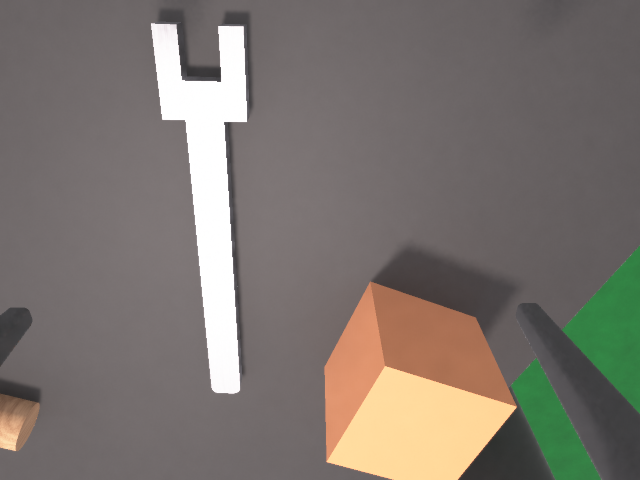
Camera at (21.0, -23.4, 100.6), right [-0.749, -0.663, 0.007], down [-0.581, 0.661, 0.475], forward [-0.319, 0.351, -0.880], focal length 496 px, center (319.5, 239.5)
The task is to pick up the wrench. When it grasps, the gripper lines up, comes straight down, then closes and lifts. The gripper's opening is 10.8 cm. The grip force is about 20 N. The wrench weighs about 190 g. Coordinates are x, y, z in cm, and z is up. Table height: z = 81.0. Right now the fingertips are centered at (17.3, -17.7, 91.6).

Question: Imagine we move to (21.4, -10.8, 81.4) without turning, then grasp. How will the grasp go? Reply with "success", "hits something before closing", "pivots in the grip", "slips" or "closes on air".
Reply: success

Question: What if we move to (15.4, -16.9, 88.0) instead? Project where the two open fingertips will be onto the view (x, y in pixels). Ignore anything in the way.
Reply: (137, 294) and (491, 291)

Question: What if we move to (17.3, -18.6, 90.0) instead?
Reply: (80, 254) and (522, 250)

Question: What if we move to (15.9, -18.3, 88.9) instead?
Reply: (136, 269) and (529, 266)

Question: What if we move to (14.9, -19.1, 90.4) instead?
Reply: (171, 306) and (602, 302)
